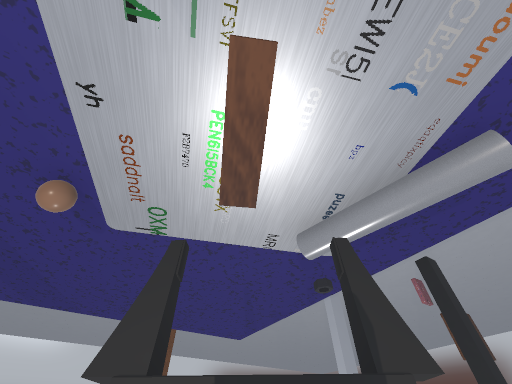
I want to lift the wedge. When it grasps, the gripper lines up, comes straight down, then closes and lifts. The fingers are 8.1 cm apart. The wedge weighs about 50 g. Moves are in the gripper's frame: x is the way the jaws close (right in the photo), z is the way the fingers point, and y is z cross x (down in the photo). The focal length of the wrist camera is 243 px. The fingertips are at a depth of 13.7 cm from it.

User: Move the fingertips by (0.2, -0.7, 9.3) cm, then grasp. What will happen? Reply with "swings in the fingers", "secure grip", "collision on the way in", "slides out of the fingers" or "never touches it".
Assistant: secure grip

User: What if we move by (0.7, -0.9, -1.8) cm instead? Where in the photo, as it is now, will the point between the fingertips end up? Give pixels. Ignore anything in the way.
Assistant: (274, 264)

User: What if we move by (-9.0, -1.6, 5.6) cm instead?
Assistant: (126, 161)

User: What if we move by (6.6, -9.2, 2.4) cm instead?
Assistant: (433, 43)

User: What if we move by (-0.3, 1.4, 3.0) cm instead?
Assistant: (254, 217)
